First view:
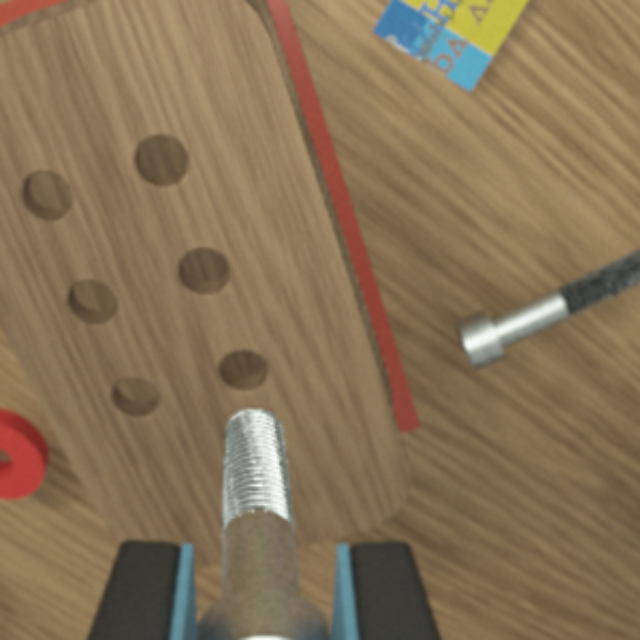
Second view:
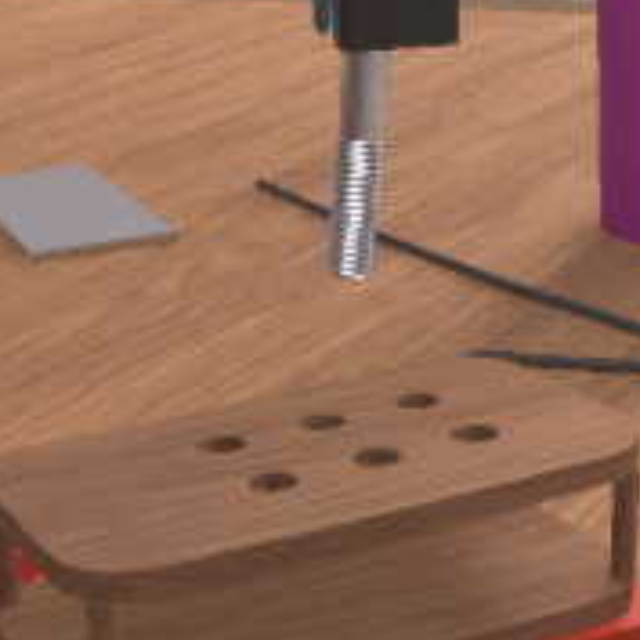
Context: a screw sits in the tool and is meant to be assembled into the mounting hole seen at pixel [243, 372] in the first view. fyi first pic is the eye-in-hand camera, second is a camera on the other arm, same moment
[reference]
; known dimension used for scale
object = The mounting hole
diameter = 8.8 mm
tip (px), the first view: [254, 432]
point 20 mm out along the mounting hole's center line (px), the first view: [240, 438]
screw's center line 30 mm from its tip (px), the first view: [260, 571]
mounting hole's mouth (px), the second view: [272, 480]
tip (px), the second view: [348, 272]
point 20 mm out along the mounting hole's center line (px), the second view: [268, 371]
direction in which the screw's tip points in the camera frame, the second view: [-0.03, 0.95, 0.30]
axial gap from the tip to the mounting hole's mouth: 37 mm
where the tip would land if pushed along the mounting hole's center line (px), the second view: [353, 477]
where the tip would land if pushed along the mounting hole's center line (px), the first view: [257, 304]
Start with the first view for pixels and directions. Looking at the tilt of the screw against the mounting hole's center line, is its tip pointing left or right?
left
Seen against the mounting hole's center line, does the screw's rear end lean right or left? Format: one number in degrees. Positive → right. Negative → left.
2
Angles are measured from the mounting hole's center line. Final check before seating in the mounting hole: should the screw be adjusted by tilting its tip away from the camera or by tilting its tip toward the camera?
It should be adjusted by tilting its tip 6° toward the camera.
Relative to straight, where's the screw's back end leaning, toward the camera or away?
It's leaning toward the camera.
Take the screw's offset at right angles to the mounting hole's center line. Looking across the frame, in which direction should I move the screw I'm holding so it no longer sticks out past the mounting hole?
To the left.
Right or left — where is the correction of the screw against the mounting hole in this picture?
Left
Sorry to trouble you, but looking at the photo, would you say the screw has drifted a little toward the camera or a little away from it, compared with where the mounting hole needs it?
toward
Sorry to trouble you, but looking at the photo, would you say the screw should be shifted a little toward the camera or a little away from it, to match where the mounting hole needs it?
away
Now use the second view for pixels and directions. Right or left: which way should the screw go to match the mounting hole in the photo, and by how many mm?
Left, 14 mm
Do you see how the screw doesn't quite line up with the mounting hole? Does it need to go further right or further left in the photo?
It needs to go further left.
